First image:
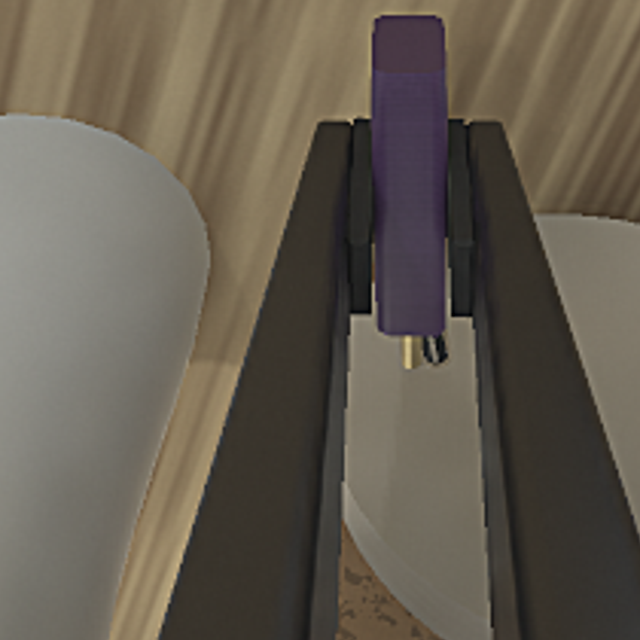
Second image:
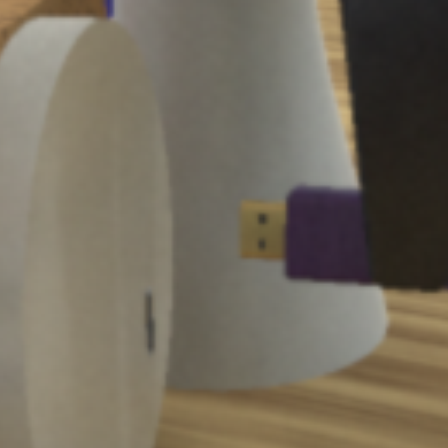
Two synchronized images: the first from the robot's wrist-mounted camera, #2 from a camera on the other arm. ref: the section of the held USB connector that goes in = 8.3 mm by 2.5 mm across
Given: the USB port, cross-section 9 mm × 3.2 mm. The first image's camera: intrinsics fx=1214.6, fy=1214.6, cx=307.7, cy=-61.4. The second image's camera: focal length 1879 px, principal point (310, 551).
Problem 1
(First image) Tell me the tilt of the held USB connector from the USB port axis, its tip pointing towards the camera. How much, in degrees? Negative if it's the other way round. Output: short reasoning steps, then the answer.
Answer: If it were straight, the held USB connector would be seen about 44° from end-on
It's seen about 45° from end-on
Its back end leans 45 - 44 = 1° away from the camera, so its tip points towards the camera
Answer: 1
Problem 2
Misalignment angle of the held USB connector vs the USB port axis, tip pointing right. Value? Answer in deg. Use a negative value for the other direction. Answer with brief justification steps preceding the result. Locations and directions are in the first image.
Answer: Tip at (411, 344)
30 mm back along its center line: (409, 145)
If it were straight, that would be at (411, 150)
The difference has a component of 2.4 px left
At about 8.92 px/mm, that's 2.4 / 8.92 = 0.3 mm
Its back end leans asin(0.3 / 30) = 1° that way, so its tip points right
Answer: 1
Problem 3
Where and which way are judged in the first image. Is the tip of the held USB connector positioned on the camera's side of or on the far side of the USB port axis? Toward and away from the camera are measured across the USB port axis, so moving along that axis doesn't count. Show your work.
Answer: The first image: tip at (411, 344), USB port at (432, 339)
The second image: tip at (241, 228), USB port at (149, 322)
Let g be the gap along the axis, d the offset away from the first image's camera, and s the offset to the right in the first image
s ≈ -2.7 mm
In the first image it looks -0.8 mm out along the axis: 0.69 g + 0.72 d + 0.01 s = -0.8
In the second image it looks -13.8 mm across the axis (down is positive): 0.97 d + 0.22 s = -13.8
Solving: g = 13.1 mm, d = -13.6 mm
Answer: Camera's side
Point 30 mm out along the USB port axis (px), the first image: (434, 166)
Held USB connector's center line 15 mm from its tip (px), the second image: (345, 235)
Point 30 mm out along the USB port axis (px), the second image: (355, 332)
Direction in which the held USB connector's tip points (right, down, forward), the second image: [-0.99, -0.09, 0.14]
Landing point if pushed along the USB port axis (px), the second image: (152, 224)
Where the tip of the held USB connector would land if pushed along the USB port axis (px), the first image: (411, 418)
